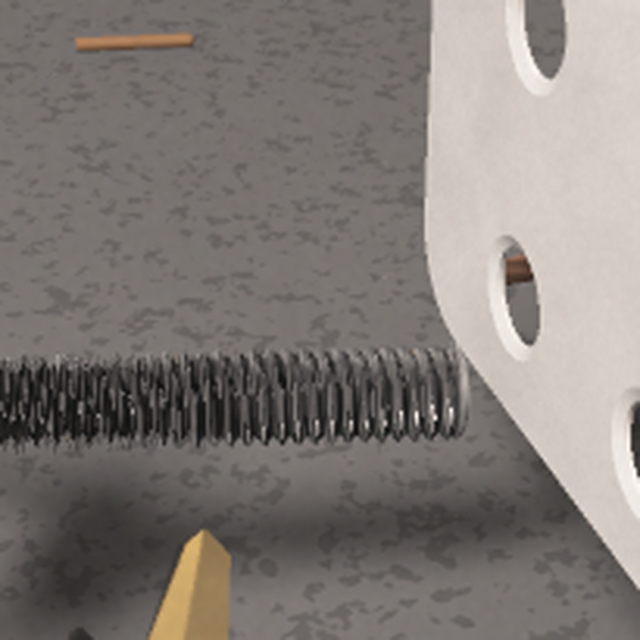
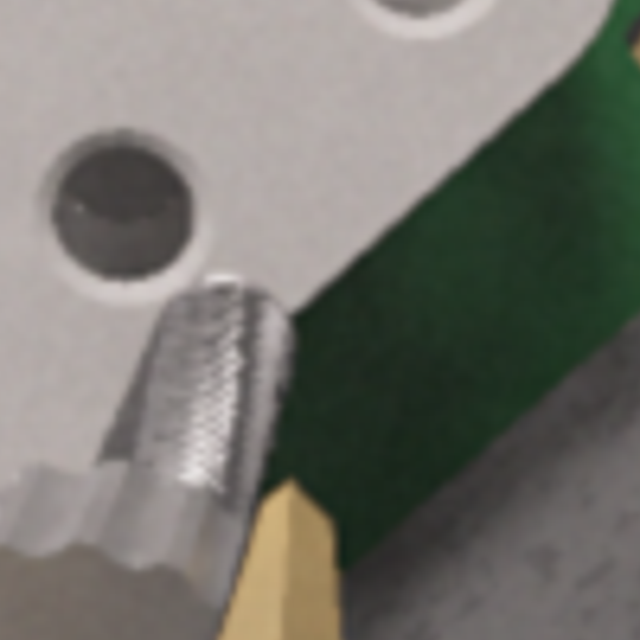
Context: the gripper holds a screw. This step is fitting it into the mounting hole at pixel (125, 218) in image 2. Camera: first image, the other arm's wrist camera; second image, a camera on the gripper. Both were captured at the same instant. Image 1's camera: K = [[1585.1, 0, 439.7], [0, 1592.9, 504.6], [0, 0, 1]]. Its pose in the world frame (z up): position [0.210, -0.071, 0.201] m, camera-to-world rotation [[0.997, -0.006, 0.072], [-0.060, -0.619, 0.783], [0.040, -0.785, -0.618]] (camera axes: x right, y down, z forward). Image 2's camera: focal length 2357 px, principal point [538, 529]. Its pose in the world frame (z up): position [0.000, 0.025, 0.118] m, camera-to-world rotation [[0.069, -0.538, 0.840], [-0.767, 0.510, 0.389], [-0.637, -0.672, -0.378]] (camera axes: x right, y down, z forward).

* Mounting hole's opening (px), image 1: [513, 298]
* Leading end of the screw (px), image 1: [458, 392]
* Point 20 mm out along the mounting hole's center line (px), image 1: [395, 319]
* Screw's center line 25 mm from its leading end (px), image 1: [307, 396]
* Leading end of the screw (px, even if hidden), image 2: [226, 340]
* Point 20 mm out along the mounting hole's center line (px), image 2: [128, 260]
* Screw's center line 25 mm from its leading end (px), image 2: [197, 421]
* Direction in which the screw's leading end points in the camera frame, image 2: [0.00, -0.41, 0.91]
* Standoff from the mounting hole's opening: 8.6 mm
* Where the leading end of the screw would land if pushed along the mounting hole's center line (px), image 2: [222, 319]
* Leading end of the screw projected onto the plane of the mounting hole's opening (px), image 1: [506, 383]
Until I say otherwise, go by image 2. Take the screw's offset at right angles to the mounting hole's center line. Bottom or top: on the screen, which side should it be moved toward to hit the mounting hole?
top
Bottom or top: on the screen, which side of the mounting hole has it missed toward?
bottom
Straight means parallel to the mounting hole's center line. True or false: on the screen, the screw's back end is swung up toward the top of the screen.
False
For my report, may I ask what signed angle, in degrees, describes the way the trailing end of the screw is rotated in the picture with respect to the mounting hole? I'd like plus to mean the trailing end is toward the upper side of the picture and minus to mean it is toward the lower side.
-3°
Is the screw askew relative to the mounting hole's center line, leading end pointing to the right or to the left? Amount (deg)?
10° right
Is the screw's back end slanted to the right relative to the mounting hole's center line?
No
